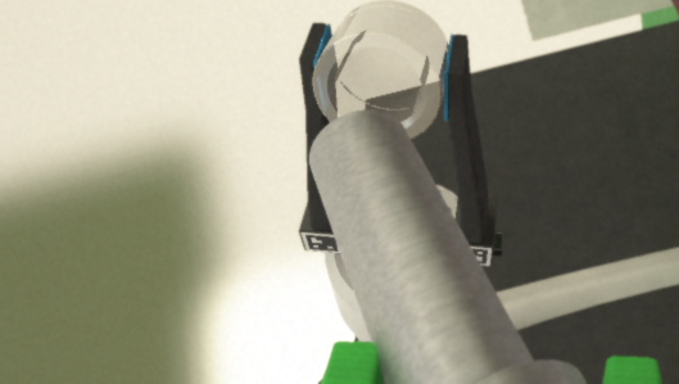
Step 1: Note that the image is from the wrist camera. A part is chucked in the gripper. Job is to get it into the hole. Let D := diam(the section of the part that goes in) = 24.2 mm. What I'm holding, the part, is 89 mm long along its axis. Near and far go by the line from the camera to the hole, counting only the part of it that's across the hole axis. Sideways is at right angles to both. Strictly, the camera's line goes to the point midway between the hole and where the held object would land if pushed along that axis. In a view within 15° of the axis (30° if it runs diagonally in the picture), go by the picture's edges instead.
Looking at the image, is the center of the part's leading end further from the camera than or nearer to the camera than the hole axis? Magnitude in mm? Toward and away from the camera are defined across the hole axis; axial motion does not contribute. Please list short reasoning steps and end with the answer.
Leading end at (357, 145), hole at (377, 91)
Gap along the axis ≈ 32.5 mm
Pushed straight in, it lands at (382, 79)
Its miss has a component of 13.4 px nearer to the camera
Scale that way ≈ 2.89 px/mm
Offset = 13.4 / 2.89 = 4.6 mm
=> nearer, 4.6 mm
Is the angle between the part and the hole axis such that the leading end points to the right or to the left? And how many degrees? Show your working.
Leading end at (357, 145)
50 mm back along its center line: (429, 305)
If it were straight, that would be at (293, 308)
The difference has a component of 127.0 px to the right
At about 5.41 px/mm, that's 127.0 / 5.41 = 23.5 mm
Its rear end leans asin(23.5 / 50) = 28° that way, so its leading end points to the left
=> left, 28°
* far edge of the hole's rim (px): (364, 125)
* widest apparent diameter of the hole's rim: 90 px
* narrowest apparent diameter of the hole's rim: 74 px
